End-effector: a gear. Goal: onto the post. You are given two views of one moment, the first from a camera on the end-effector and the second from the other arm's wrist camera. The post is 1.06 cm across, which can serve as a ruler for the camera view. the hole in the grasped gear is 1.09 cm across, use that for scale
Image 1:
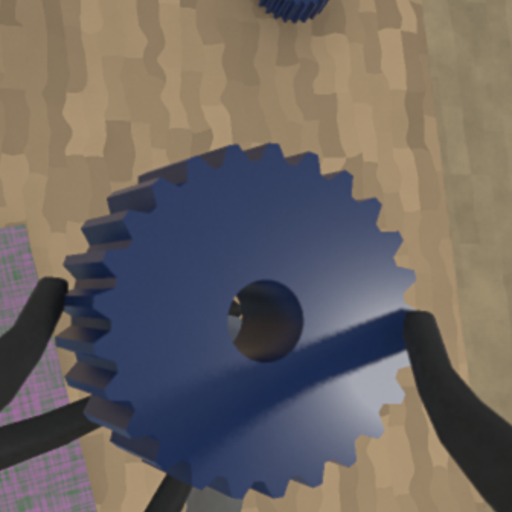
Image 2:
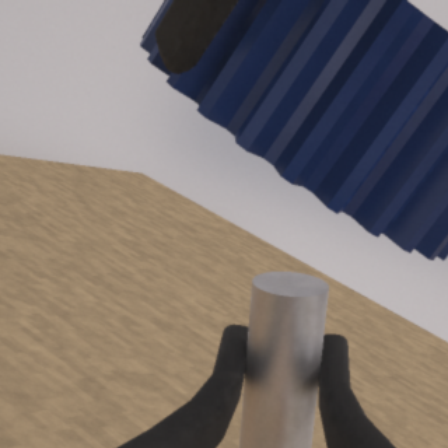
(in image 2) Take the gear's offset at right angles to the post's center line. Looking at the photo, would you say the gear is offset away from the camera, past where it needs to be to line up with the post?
No
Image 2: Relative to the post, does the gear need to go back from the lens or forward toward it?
Back from the lens, 4 mm.
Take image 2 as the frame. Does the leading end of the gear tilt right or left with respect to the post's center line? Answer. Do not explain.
left
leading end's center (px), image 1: (208, 317)
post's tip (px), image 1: (226, 345)
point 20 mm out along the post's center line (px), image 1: (229, 301)
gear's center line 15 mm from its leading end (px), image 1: (247, 319)
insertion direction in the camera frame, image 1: [-0.02, 0.37, 0.93]
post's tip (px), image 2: (290, 283)
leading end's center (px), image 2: (299, 146)
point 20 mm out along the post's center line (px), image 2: (304, 137)
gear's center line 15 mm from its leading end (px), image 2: (370, 44)
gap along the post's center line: 20 mm
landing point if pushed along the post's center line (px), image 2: (286, 292)
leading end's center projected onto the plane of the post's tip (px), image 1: (207, 358)
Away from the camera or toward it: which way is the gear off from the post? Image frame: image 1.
toward
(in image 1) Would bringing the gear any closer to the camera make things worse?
Yes
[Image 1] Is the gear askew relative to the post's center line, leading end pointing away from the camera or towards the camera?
away
